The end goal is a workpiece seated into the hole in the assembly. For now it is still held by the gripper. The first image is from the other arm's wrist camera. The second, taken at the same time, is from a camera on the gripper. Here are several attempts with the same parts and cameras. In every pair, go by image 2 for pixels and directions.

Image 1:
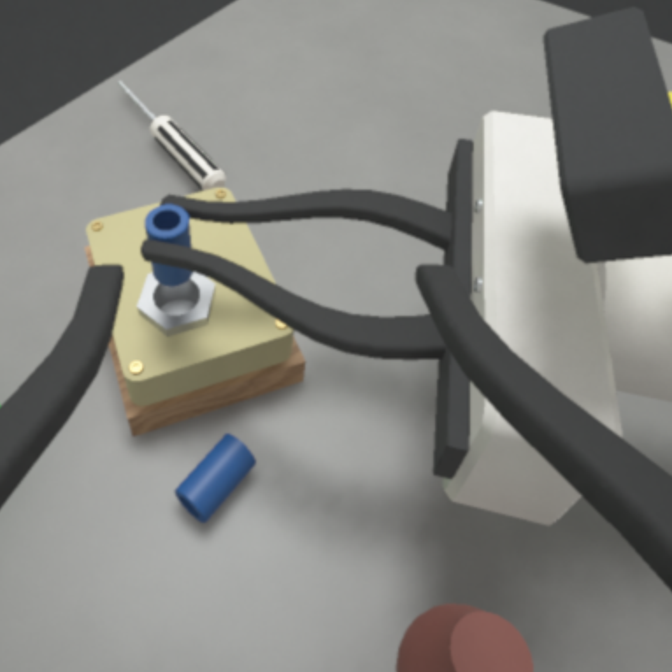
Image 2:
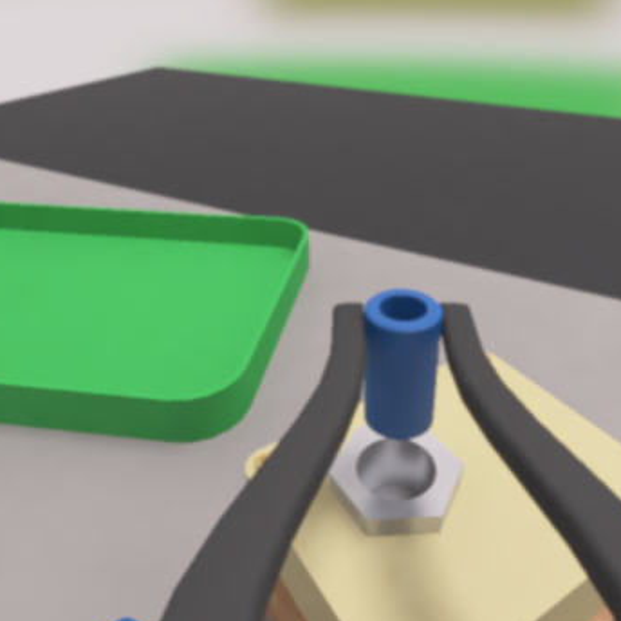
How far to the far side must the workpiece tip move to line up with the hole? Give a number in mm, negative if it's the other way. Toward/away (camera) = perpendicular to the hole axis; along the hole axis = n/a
0
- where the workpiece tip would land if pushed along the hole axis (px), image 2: (396, 467)

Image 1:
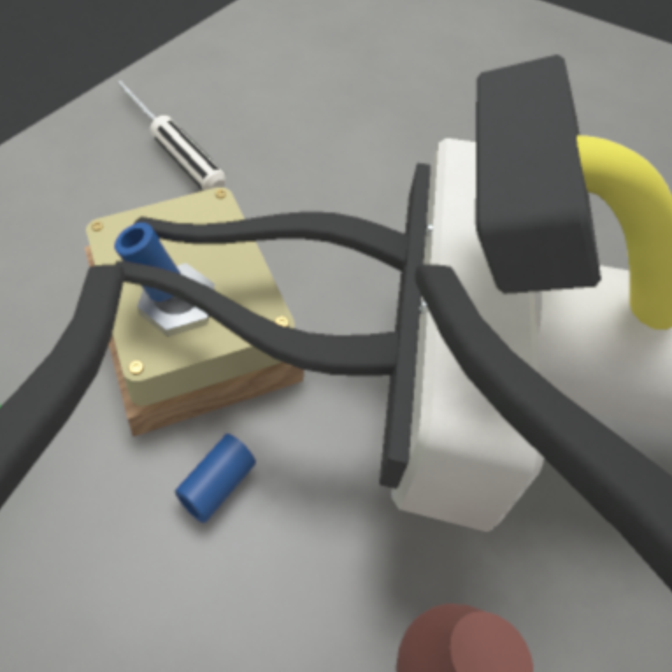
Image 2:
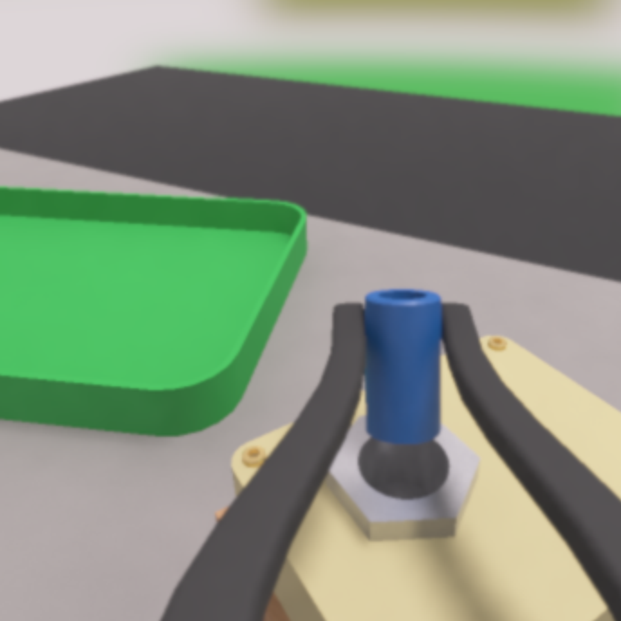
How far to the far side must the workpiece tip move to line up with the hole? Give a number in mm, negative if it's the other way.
-5
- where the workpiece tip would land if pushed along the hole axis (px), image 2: (402, 446)

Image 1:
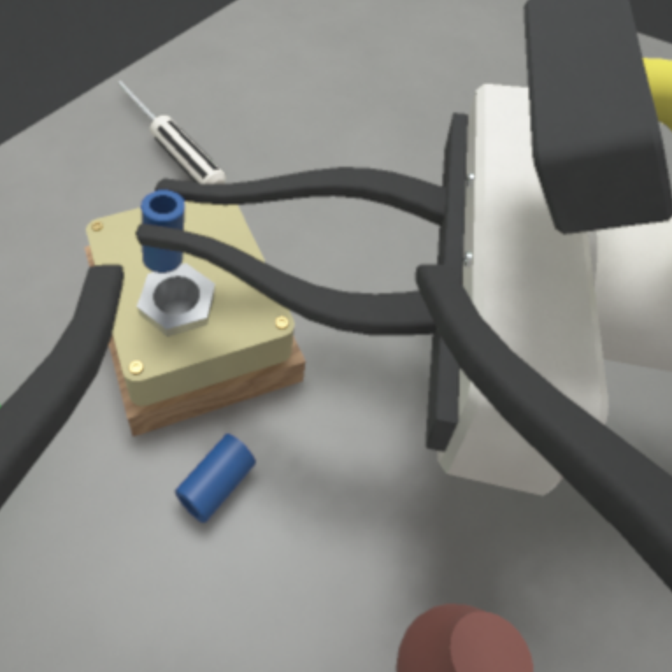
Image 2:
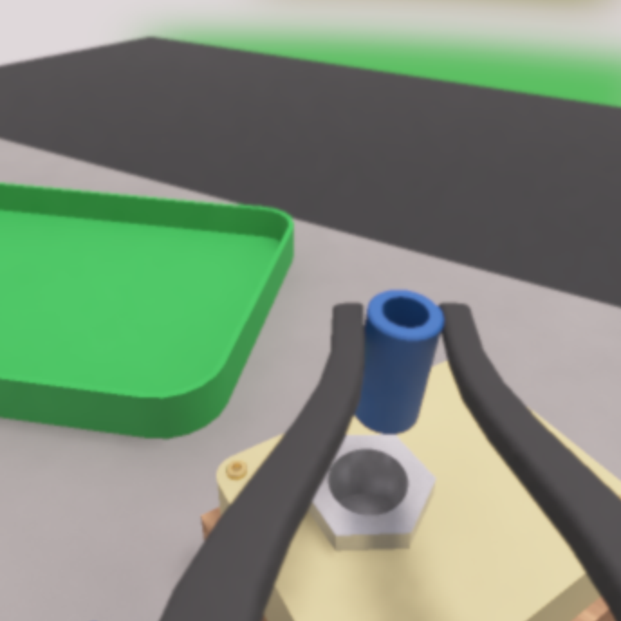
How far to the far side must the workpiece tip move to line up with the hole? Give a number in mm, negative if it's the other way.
-6
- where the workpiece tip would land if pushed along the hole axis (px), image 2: (380, 462)

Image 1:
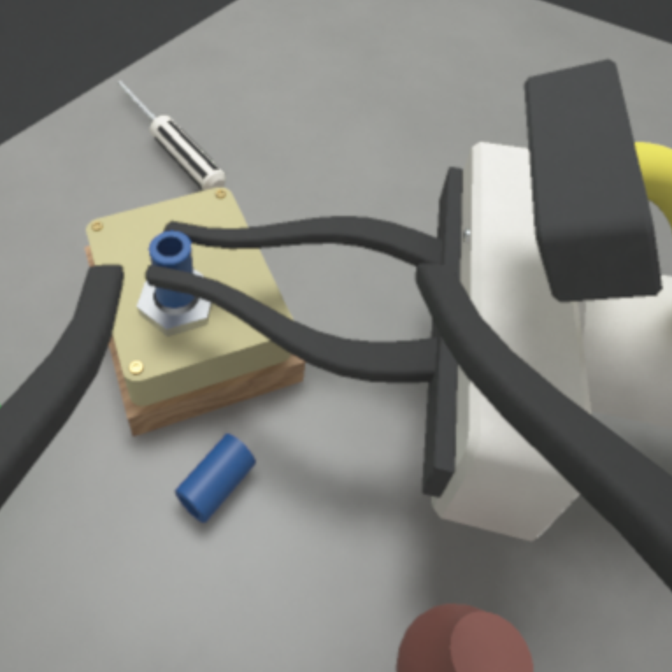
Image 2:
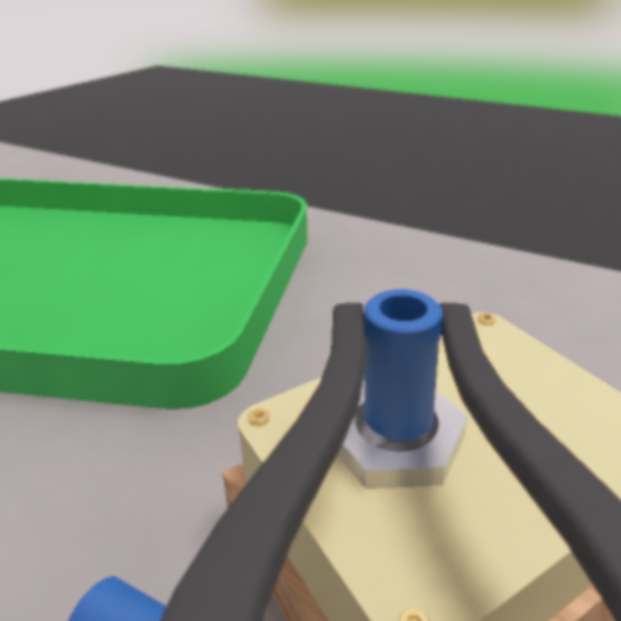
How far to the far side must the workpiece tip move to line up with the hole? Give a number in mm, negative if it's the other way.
0
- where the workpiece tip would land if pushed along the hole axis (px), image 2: (398, 418)

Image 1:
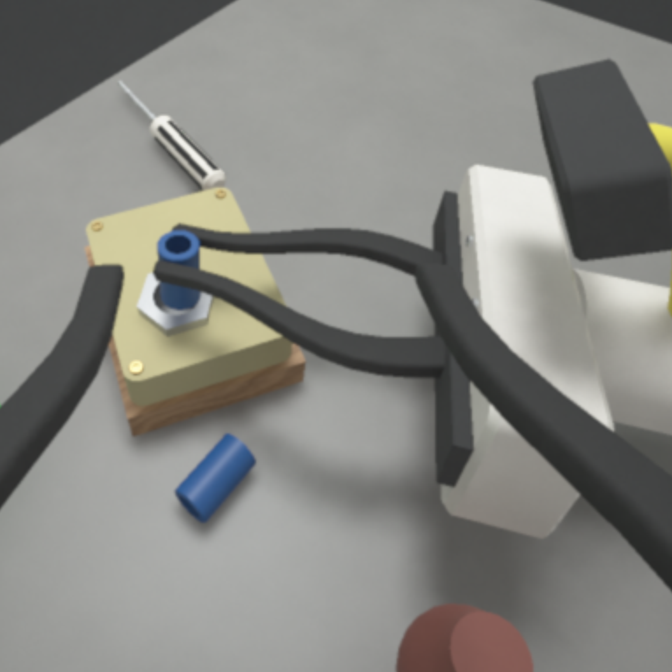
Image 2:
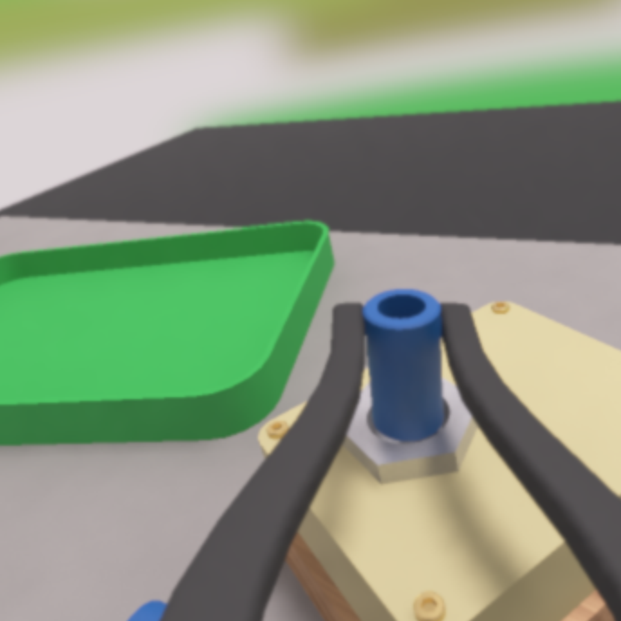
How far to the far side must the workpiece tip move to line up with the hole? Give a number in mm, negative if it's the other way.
2
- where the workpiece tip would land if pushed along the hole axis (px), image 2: (408, 419)
